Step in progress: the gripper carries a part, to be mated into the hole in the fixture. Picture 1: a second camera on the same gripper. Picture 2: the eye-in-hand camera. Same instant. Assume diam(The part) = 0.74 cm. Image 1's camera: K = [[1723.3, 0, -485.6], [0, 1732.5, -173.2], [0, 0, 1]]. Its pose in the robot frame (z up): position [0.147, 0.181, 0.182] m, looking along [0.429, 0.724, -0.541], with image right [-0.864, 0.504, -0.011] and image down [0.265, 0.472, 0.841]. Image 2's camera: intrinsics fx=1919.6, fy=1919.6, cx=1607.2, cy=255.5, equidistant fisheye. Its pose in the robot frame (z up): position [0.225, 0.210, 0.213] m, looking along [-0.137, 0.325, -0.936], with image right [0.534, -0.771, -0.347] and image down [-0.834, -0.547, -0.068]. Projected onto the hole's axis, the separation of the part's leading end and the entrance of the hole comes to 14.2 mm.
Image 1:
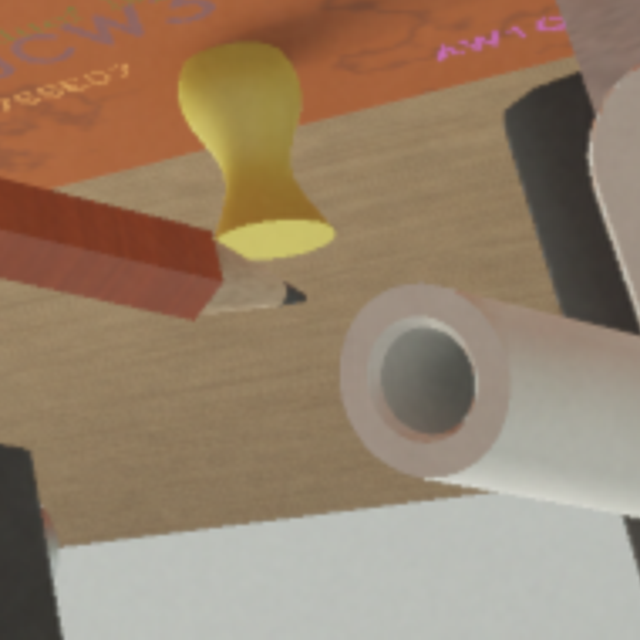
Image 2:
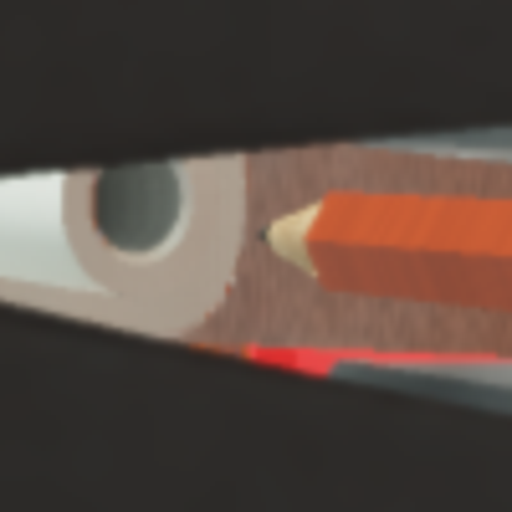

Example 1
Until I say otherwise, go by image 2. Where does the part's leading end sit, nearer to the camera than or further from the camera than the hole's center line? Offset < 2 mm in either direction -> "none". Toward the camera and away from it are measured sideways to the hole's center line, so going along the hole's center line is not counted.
Further
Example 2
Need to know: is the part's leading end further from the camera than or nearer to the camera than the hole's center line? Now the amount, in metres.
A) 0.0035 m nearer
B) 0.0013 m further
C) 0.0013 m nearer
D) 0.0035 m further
D
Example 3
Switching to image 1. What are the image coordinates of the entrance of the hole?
(420, 378)
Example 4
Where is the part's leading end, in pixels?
(302, 297)
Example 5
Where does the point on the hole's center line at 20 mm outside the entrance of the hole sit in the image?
(239, 339)
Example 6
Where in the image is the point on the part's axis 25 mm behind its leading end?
(52, 239)
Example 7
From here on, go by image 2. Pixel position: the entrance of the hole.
(141, 200)
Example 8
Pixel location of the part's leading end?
(261, 235)
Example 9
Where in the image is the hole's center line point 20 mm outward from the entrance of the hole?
(260, 208)
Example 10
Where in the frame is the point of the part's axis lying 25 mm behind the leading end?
(448, 250)
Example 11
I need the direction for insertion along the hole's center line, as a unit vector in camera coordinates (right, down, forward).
[-0.94, -0.05, 0.35]
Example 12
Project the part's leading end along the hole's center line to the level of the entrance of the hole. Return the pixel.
(177, 228)
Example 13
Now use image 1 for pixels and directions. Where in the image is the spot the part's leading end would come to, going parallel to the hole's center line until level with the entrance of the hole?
(428, 327)
